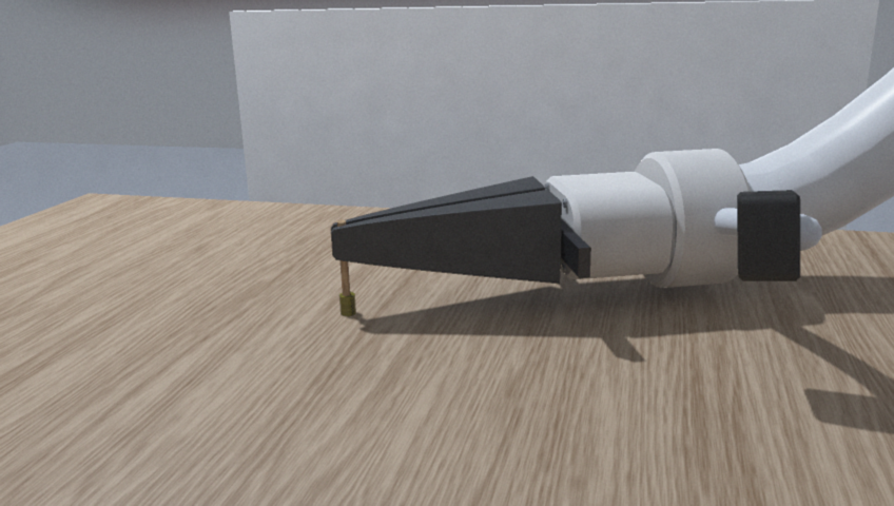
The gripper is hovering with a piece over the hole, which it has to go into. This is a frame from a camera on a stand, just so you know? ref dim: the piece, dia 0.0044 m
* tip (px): x=346, y=294
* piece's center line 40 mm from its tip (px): x=341, y=225
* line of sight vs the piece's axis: 63°
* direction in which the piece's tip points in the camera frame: [0.01, 0.92, 0.40]
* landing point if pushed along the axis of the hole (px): x=346, y=294
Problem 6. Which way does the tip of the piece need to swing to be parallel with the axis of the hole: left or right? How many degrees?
0°
